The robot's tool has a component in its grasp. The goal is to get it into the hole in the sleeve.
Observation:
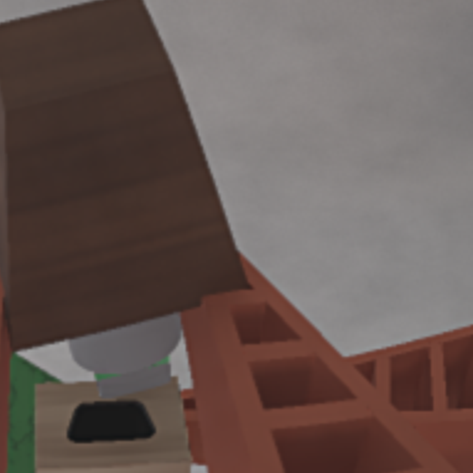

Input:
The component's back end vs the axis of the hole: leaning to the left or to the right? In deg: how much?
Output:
5° left

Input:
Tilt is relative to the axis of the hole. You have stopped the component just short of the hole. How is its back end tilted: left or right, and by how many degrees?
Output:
Left, 5°

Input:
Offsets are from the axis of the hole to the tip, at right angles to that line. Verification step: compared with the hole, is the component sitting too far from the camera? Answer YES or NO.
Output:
YES

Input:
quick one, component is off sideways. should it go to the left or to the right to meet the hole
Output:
to the left

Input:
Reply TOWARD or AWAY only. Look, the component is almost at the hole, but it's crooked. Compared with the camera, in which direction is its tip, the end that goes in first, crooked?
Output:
AWAY

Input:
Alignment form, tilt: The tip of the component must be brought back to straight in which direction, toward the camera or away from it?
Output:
The tip must be brought back 17° toward the camera.

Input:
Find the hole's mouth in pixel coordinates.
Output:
(110, 420)

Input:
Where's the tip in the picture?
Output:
(132, 377)

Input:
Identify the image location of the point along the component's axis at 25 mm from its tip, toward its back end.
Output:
(123, 324)

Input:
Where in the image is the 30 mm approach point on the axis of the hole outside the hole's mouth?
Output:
(111, 325)

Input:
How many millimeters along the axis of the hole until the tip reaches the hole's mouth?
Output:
5.7 mm

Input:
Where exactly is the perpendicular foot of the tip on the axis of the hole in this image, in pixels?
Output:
(110, 404)

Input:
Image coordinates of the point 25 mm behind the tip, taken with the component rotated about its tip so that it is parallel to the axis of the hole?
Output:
(135, 295)

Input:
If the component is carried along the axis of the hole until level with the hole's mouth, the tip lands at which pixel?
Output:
(132, 394)
